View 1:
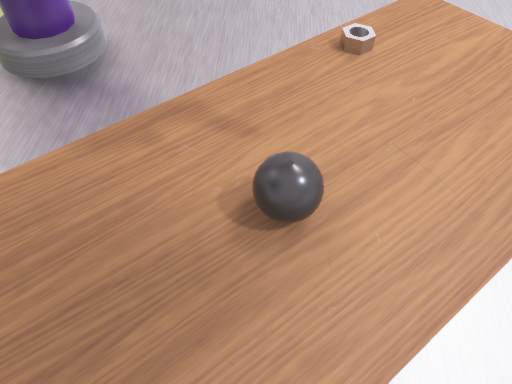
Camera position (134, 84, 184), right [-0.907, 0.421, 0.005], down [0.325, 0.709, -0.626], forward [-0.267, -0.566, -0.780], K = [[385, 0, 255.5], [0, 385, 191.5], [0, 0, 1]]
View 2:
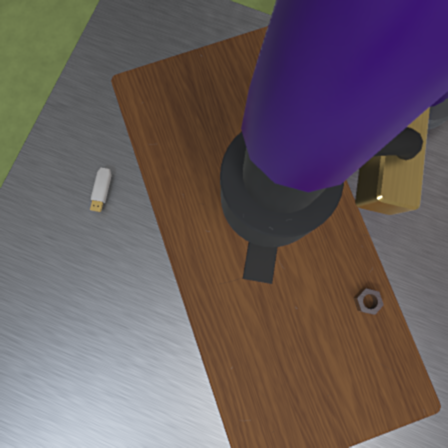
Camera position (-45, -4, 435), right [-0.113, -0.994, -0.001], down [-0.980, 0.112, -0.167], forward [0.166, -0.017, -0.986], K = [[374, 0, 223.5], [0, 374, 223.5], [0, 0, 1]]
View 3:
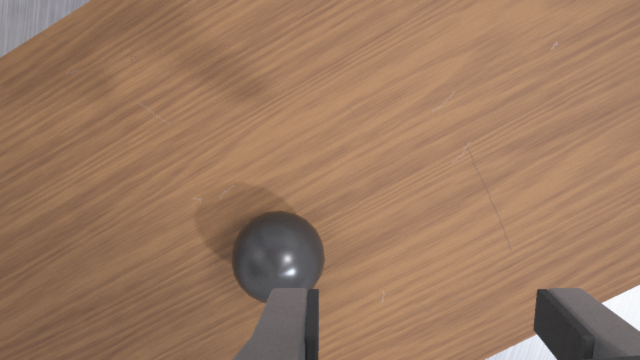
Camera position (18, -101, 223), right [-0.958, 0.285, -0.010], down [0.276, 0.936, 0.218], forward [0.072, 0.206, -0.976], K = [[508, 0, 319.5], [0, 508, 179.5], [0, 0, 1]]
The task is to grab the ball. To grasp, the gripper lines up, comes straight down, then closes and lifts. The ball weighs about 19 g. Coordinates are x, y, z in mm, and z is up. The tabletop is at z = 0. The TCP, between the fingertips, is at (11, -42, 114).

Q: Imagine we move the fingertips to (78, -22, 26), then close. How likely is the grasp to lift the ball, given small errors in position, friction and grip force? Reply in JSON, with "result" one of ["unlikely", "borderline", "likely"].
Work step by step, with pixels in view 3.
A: Open fingertips: (182, 293) and (301, 293)
Their height above the table: 26 mm
Way in: a finger hits the ball at (301, 290).
Answer: {"result": "unlikely"}
